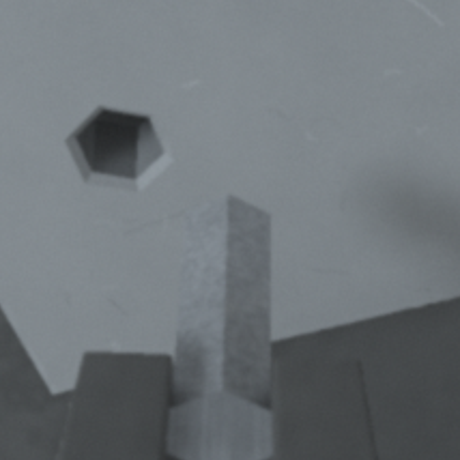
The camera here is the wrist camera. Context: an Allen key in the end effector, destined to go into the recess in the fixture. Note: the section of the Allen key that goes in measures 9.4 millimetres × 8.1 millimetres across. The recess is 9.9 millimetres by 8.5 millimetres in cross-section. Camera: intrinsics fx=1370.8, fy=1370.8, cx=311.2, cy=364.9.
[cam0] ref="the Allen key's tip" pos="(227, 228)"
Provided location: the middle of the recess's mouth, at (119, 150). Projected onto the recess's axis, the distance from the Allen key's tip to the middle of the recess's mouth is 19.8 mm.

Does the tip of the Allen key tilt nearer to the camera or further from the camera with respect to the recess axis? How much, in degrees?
0.0°

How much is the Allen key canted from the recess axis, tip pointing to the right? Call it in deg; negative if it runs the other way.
2.1

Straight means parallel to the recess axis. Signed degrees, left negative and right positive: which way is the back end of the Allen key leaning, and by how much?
-2.1°

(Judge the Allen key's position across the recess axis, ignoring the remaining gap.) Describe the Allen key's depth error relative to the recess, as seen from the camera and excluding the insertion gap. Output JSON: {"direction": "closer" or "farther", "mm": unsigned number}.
{"direction": "closer", "mm": 5.5}

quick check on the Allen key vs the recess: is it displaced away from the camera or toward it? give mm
toward the camera, 5.5 mm

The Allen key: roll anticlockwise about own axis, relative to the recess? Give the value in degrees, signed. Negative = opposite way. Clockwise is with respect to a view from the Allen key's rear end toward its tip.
-19.2

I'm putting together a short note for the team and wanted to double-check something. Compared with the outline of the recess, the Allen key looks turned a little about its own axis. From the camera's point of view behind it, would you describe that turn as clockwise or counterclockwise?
Clockwise

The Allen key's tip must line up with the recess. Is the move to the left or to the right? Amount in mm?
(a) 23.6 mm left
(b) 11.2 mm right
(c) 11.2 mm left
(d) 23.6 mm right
c
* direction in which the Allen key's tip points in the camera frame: [-0.02, -0.70, 0.72]
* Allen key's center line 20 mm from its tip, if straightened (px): (230, 373)
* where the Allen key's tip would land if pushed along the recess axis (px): (224, 112)
